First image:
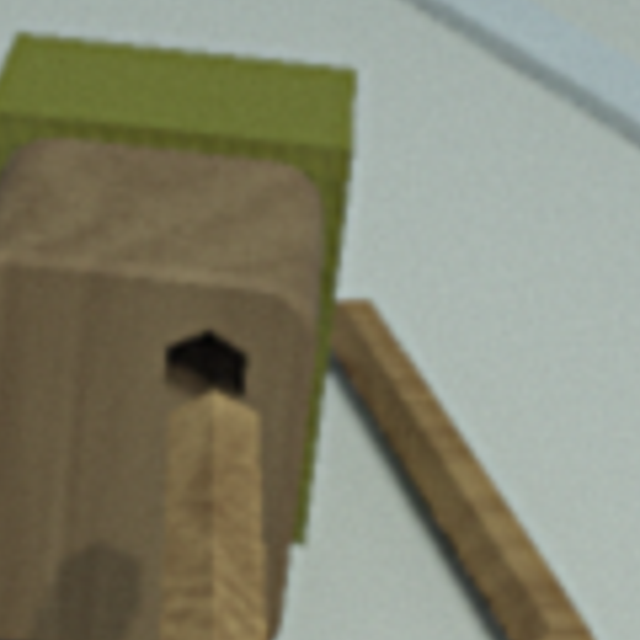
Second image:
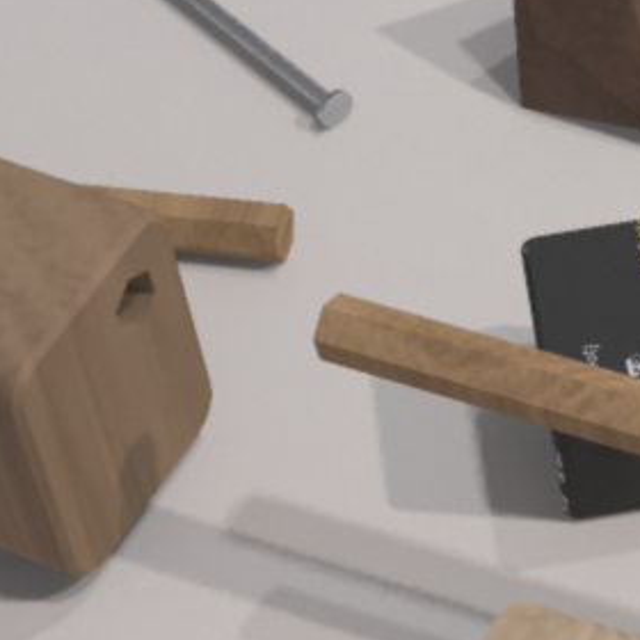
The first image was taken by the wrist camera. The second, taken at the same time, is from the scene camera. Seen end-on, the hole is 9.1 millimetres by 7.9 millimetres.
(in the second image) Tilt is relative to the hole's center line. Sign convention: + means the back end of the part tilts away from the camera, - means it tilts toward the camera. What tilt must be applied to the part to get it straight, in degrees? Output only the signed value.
-2

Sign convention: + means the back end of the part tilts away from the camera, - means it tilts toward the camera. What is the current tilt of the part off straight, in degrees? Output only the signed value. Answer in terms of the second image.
+2

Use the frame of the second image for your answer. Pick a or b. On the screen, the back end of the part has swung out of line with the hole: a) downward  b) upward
b

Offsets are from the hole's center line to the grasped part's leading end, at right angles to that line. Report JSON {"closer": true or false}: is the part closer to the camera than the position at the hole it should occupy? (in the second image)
{"closer": true}

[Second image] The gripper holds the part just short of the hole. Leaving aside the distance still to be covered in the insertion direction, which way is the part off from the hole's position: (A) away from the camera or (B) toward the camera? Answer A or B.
B
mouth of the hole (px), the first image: (205, 372)
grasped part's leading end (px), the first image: (213, 437)
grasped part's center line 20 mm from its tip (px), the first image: (213, 545)
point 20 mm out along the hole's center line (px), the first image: (191, 461)
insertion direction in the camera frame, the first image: [0.06, -0.44, 0.90]
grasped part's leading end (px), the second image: (329, 326)
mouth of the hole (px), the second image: (135, 302)
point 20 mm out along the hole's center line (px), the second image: (267, 350)
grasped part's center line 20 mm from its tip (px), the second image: (473, 368)
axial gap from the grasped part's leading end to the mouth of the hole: 29.3 mm
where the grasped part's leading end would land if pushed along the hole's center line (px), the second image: (132, 256)
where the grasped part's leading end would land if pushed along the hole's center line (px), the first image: (230, 306)
